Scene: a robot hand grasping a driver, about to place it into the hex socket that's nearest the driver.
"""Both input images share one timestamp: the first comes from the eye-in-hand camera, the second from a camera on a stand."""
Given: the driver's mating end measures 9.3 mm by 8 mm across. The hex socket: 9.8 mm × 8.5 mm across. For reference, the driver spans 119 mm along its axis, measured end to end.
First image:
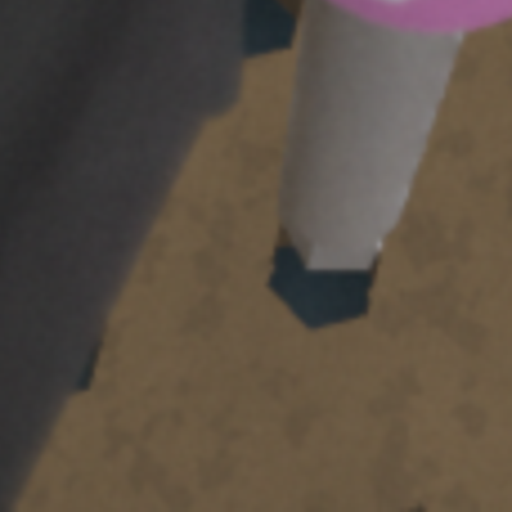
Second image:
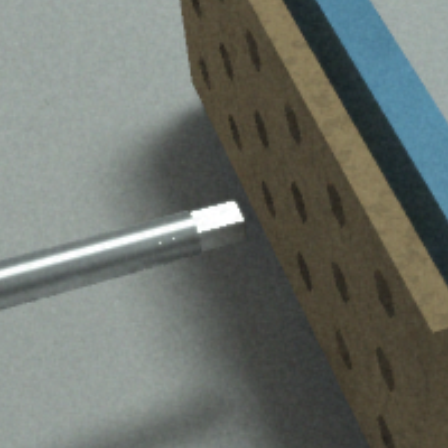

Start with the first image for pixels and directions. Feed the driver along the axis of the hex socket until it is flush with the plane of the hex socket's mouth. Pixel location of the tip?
(323, 269)
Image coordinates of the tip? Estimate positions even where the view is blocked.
(335, 213)
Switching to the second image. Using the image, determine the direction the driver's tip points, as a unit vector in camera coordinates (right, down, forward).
[0.90, -0.27, 0.35]
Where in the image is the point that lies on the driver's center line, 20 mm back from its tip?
(145, 245)
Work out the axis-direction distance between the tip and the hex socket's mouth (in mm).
12.9
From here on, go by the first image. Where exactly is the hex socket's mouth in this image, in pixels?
(323, 268)
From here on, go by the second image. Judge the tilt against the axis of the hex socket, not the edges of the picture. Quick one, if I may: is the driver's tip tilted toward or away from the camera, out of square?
Away
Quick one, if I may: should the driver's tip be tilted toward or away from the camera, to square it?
Toward
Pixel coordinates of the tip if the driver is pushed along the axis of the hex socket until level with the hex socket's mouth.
(298, 201)
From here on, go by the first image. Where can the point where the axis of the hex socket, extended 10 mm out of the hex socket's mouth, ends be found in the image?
(332, 225)
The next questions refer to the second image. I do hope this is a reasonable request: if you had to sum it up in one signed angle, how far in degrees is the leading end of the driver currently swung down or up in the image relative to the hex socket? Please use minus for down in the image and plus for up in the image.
-2°
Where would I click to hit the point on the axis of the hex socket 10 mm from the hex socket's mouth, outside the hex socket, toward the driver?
(252, 216)
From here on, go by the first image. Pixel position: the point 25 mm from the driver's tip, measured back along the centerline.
(355, 133)
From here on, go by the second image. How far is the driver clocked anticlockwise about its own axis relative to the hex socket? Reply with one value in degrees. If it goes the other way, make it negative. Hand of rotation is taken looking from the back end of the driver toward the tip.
-14
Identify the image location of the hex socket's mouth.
(298, 201)
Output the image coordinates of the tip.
(239, 220)
